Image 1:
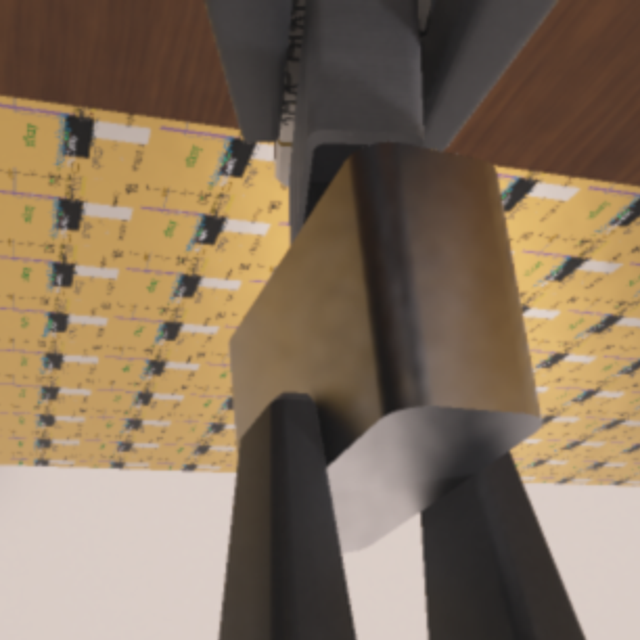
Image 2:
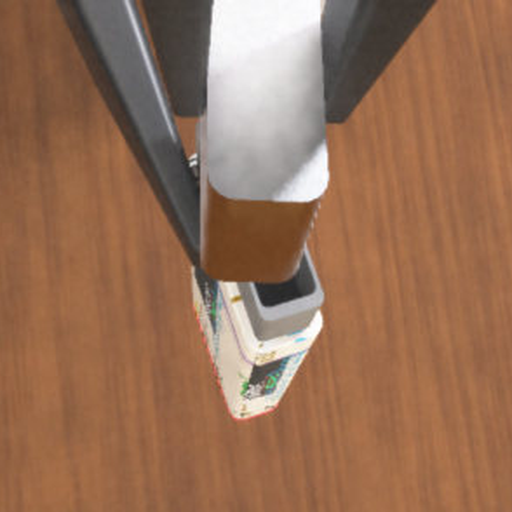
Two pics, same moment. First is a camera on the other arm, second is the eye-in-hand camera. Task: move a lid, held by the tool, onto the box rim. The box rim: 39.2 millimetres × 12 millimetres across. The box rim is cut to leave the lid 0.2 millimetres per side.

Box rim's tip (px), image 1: (347,226)
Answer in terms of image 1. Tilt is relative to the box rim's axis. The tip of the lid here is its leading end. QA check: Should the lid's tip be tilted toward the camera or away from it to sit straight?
The tip should be tilted 5.5° toward the camera.
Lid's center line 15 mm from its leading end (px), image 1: (361,391)
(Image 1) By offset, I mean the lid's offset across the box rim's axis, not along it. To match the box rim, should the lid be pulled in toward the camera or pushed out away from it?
Pushed out
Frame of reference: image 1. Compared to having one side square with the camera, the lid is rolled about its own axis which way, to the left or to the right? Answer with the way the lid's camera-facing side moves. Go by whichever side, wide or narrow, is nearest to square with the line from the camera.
Right
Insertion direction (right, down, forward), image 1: [-0.02, -0.98, 0.22]
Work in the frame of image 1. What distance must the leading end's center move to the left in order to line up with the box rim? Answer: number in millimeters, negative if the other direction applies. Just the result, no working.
-0.1
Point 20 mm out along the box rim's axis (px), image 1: (350,385)
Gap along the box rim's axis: 8.3 mm
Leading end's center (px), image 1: (346,269)
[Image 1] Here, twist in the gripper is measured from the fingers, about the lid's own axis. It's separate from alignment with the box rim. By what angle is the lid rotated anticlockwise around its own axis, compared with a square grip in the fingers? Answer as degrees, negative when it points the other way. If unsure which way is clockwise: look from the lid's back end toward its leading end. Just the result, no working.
0.0
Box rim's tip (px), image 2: (259,211)
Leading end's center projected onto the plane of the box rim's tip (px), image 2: (245,184)
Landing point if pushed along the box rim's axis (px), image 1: (345,202)
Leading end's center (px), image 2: (247,164)
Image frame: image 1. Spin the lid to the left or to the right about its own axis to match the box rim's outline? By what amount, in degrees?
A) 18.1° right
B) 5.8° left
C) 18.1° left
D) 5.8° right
C
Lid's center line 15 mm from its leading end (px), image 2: (256,110)
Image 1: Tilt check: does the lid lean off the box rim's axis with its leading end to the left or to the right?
Left
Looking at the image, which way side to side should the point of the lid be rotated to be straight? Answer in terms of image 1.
Right
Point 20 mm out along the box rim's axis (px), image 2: (267,163)
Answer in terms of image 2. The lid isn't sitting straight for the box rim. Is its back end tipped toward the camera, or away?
Away
